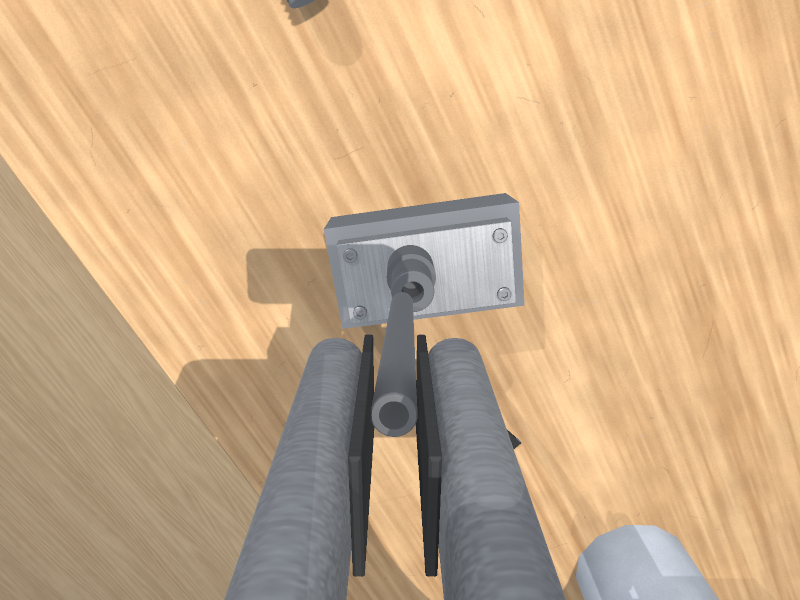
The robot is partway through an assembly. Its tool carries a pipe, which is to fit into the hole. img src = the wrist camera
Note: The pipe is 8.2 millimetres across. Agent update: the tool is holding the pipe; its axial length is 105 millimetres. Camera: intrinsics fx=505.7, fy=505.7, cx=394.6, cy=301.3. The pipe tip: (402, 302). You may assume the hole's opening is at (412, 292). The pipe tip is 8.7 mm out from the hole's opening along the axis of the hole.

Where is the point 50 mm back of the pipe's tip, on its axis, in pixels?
(399, 336)
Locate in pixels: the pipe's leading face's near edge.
(401, 292)
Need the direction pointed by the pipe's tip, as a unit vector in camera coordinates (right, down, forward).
[0.03, -0.18, 0.98]
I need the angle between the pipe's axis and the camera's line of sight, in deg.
11°
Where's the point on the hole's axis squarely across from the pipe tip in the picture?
(413, 299)
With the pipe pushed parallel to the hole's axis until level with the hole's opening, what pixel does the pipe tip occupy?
(401, 295)
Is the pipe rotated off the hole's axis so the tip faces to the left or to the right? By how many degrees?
right, 1°
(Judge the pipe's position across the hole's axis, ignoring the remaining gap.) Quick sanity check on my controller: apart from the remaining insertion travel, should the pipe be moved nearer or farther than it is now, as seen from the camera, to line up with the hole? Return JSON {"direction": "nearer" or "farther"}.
{"direction": "nearer"}
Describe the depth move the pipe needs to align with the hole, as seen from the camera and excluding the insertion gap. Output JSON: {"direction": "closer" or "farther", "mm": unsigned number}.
{"direction": "closer", "mm": 0.8}
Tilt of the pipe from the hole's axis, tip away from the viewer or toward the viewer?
away
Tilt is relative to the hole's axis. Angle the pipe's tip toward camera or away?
toward
